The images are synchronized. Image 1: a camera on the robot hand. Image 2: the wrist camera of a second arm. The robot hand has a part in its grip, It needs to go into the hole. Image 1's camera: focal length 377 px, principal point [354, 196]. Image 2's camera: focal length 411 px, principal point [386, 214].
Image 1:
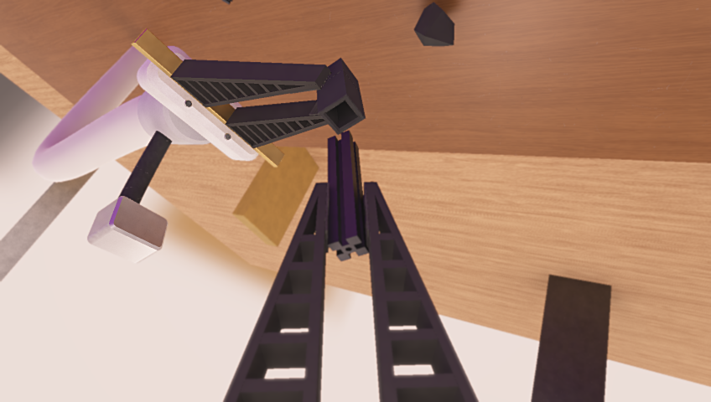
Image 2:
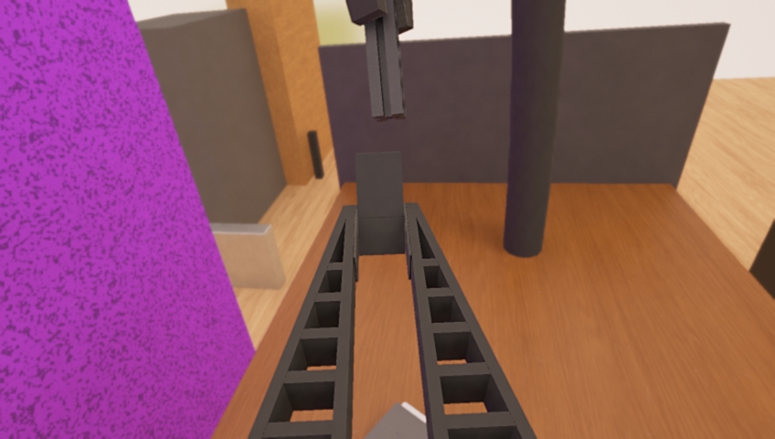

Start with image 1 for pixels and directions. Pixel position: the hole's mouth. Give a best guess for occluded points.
[342, 116]

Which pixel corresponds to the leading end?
[343, 143]

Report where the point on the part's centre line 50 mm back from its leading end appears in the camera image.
[347, 233]

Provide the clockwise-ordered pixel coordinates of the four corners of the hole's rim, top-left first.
[325, 114], [345, 101], [358, 117], [339, 129]

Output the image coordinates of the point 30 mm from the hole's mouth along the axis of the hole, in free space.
[348, 161]

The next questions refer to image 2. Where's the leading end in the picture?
[389, 117]

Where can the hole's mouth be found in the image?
[378, 154]

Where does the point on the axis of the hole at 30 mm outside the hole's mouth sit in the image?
[374, 66]

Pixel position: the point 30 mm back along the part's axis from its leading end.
[381, 26]

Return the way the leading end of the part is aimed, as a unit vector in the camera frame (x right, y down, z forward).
[0.09, 1.00, 0.04]

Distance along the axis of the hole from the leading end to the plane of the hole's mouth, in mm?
11.7 mm

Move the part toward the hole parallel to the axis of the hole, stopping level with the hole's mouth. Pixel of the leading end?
[391, 153]

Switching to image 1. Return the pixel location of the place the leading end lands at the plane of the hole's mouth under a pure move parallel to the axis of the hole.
[341, 126]

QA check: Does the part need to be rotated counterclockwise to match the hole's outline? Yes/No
Yes

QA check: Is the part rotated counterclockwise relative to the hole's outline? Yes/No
No

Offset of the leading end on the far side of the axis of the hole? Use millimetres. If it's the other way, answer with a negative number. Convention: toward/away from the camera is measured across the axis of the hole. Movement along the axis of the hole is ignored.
+5.5

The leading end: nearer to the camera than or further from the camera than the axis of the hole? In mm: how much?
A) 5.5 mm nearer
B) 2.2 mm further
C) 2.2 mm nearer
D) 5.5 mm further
D

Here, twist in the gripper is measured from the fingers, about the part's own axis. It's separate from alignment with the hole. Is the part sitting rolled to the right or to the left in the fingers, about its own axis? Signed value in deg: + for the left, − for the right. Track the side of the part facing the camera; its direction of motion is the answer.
+24

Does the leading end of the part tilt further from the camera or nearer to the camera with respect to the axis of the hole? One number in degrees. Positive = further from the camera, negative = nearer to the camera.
+2

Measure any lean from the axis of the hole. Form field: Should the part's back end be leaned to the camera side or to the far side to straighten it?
The back end should be leaned 2° to the far side.

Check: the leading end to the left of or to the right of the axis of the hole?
Left

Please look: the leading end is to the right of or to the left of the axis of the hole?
Left

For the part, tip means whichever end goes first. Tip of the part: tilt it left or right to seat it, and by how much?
Left by 2°
